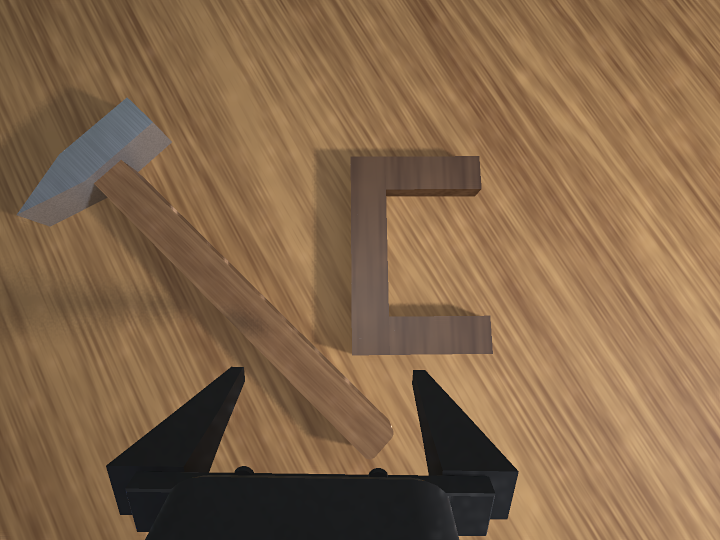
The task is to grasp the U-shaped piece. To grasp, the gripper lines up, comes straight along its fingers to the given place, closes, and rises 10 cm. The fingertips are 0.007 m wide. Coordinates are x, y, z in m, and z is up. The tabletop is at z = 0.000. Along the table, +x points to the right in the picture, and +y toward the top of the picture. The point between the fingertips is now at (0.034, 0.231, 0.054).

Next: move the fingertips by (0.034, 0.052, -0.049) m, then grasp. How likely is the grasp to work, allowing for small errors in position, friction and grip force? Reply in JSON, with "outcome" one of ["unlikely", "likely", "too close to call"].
{"outcome": "likely"}

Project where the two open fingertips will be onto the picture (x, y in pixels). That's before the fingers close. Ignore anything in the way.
(333, 269) and (455, 272)

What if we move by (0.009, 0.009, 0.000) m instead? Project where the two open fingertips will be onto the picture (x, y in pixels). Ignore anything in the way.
(267, 351) and (434, 354)

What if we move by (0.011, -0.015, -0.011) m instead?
(275, 406) and (434, 409)

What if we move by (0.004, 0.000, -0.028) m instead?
(270, 366) and (412, 369)

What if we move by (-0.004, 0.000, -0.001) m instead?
(234, 373) and (401, 375)

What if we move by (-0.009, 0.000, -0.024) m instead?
(240, 367) and (386, 370)

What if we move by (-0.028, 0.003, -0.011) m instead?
(187, 363) and (345, 366)

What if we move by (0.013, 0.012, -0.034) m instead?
(290, 341) and (426, 344)

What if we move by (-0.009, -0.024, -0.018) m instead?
(233, 423) and (387, 425)
